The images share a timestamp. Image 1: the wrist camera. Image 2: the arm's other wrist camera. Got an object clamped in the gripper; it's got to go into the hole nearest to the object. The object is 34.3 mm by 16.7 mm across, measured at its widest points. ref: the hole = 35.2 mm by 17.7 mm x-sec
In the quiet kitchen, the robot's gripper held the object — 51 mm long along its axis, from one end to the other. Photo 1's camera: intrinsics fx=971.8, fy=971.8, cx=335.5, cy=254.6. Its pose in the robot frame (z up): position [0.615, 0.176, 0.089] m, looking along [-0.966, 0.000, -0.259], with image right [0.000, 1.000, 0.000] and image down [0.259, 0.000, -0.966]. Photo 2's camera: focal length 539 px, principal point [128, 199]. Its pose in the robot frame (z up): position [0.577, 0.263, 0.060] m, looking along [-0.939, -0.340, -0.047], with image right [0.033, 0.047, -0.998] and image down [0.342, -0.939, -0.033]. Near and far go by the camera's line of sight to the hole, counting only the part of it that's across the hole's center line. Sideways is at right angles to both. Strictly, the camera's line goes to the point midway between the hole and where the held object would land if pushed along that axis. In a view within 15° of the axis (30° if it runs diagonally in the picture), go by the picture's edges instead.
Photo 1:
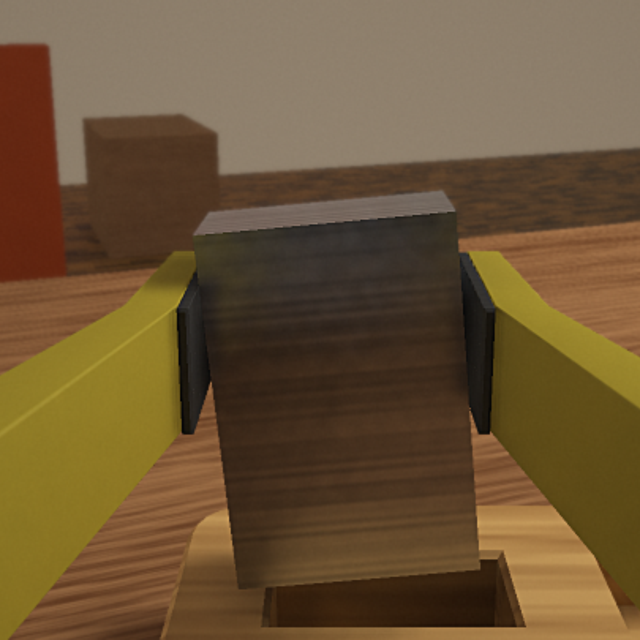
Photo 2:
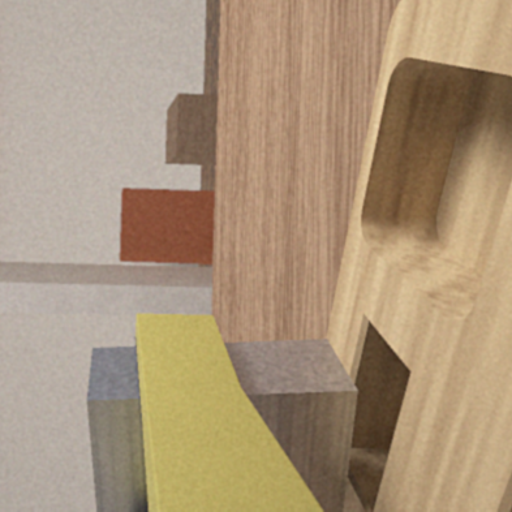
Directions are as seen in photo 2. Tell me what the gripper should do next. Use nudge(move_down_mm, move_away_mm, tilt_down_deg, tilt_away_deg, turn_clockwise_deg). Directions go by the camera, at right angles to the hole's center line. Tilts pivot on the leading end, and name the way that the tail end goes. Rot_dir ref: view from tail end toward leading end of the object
nudge(-2.9, -3.9, -3, -5, 0)
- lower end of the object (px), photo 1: [357, 548]
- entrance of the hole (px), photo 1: [389, 586]
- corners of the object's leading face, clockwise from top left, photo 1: [248, 530], [465, 512], [480, 569], [238, 589]
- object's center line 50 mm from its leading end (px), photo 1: [325, 221]
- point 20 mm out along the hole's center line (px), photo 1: [391, 464]
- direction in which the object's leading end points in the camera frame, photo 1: [0.09, 0.97, 0.22]
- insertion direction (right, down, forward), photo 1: [0.00, 0.97, 0.26]
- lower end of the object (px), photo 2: [334, 429]
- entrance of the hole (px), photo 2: [366, 415]
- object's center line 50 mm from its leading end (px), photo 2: [101, 437]
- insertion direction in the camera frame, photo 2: [1.00, 0.03, 0.05]
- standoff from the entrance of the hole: 6 mm
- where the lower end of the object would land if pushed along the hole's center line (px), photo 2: [360, 429]
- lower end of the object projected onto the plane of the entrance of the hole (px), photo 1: [357, 582]
